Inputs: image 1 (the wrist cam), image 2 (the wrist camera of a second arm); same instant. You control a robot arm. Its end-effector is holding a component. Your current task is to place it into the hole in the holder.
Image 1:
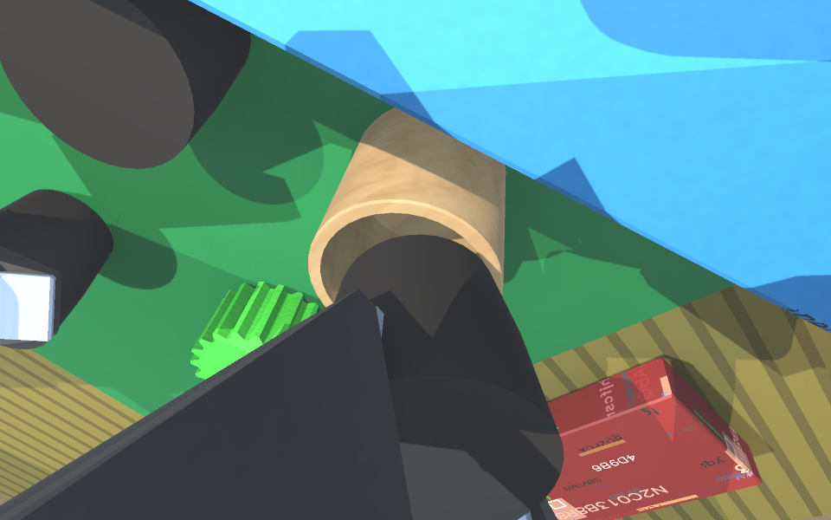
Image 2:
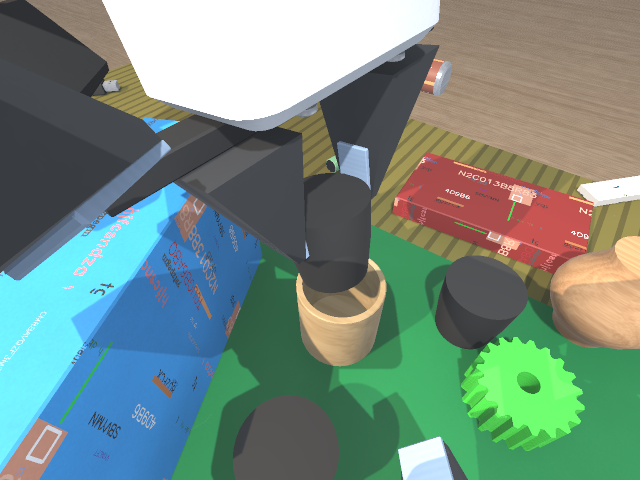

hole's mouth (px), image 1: (403, 283)
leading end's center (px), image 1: (417, 301)
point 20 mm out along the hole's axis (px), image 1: (383, 368)
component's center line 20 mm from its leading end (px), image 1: (422, 389)
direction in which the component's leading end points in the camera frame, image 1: [-0.03, -0.56, 0.83]
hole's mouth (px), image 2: (341, 282)
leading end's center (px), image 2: (333, 267)
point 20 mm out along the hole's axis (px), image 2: (343, 251)
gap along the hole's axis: 6.6 mm
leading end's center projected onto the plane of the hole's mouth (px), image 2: (333, 277)
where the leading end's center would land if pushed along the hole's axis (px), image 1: (422, 276)

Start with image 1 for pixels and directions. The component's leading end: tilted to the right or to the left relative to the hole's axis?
left

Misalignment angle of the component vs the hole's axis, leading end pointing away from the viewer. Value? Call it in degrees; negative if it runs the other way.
7

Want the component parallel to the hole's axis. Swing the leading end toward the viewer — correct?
yes

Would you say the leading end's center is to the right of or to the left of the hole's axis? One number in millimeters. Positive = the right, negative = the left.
3.1

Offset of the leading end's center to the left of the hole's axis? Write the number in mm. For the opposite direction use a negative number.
-3.1

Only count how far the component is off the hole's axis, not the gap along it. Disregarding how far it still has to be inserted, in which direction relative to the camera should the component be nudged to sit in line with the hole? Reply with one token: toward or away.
away

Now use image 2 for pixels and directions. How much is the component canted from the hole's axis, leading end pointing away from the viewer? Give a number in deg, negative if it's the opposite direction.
-8

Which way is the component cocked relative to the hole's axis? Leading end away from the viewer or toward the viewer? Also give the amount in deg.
8° toward
